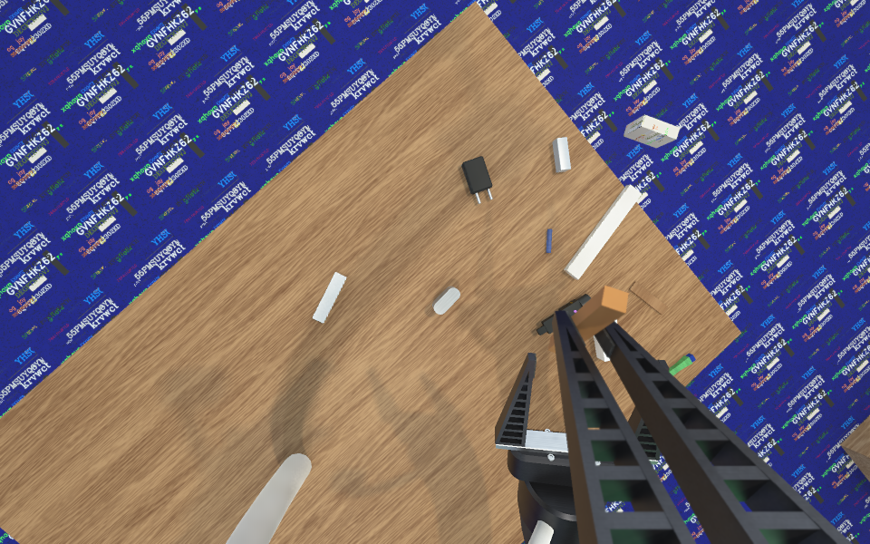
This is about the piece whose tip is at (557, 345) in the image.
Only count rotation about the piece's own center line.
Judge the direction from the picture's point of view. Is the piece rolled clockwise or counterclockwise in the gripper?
clockwise
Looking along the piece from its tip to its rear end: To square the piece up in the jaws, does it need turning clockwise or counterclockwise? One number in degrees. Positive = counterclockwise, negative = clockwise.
-22
